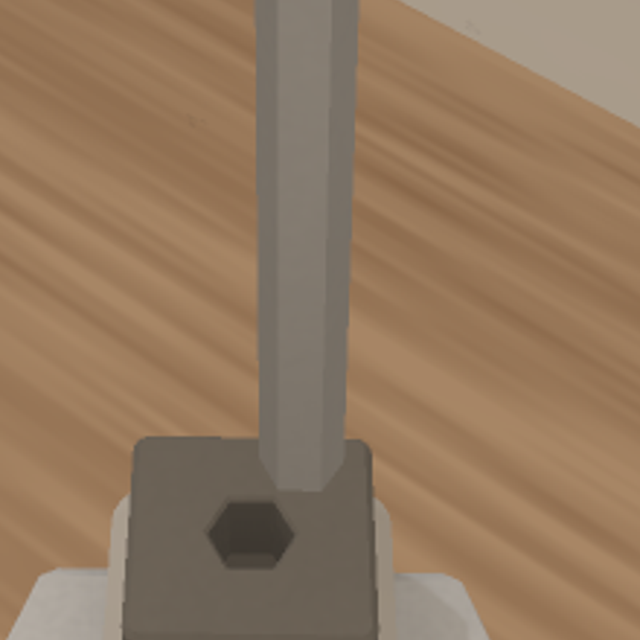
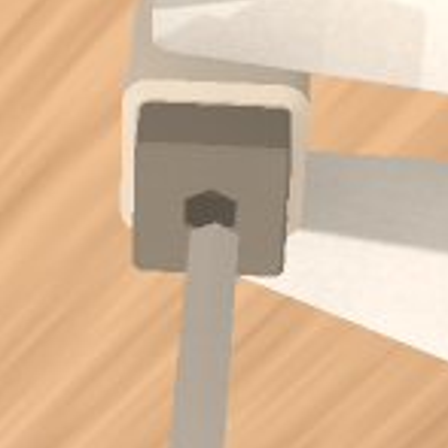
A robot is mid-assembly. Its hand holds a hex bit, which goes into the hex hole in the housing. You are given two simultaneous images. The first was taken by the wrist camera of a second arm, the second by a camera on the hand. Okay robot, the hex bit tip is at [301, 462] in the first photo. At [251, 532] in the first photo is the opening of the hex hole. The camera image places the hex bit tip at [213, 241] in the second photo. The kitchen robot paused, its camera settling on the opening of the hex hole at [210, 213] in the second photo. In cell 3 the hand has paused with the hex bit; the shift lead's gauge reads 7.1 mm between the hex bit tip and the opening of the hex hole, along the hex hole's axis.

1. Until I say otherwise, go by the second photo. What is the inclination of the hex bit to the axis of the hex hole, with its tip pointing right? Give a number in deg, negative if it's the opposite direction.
1
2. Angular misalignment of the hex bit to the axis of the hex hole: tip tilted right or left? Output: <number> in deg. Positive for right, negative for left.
1
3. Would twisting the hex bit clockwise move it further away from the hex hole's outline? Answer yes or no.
Yes
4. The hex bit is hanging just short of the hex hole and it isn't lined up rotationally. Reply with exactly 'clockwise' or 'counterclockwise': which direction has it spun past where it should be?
clockwise
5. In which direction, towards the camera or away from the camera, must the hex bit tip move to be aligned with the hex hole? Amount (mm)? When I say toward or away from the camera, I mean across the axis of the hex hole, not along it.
Away, 2.6 mm
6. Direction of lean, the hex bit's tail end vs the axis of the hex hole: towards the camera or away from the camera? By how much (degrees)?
Away, 1°
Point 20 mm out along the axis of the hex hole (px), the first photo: [254, 298]
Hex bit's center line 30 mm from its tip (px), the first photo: [306, 42]
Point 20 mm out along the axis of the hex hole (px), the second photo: [201, 371]
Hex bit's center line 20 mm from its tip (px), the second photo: [199, 412]
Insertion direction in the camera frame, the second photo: [0.06, -0.57, 0.82]
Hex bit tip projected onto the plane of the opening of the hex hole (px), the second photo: [216, 189]
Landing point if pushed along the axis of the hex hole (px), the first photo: [298, 539]
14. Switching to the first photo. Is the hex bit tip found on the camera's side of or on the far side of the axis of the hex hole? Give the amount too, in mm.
Camera's side, 0.4 mm
